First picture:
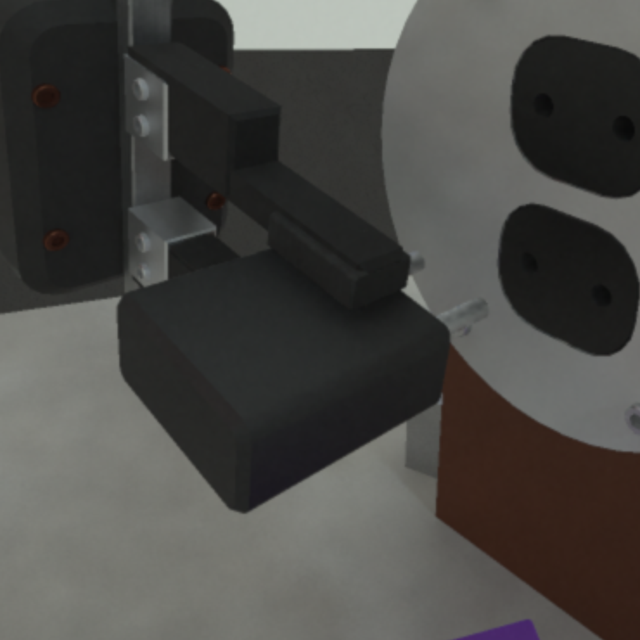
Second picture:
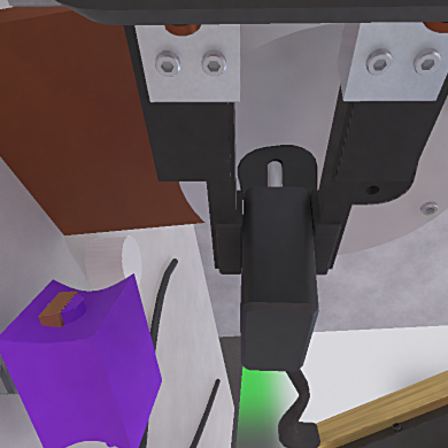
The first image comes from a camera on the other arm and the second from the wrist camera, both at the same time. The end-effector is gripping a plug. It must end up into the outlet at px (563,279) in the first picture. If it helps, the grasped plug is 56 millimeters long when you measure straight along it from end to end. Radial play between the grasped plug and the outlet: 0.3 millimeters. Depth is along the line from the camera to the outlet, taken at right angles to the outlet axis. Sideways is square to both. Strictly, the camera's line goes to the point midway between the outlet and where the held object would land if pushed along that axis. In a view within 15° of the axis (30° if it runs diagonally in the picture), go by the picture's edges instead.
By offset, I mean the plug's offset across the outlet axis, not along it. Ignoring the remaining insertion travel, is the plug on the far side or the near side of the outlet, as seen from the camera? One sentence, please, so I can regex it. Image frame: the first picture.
It is on the far side.

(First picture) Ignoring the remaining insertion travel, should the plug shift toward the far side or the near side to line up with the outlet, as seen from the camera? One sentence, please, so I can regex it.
It should shift toward the near side.

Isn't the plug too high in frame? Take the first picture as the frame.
Yes

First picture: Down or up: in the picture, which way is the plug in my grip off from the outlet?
up

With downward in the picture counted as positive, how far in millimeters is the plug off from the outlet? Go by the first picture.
-9.5 mm

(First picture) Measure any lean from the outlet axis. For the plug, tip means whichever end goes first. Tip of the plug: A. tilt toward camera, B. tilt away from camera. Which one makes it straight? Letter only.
B

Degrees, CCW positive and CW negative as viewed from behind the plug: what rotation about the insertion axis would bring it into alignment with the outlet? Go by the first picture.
8°

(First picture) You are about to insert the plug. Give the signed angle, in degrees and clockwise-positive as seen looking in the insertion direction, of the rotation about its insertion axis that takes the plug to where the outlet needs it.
-8°

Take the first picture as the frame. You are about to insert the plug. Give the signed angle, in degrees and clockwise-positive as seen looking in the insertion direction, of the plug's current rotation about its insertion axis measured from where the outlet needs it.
+8°
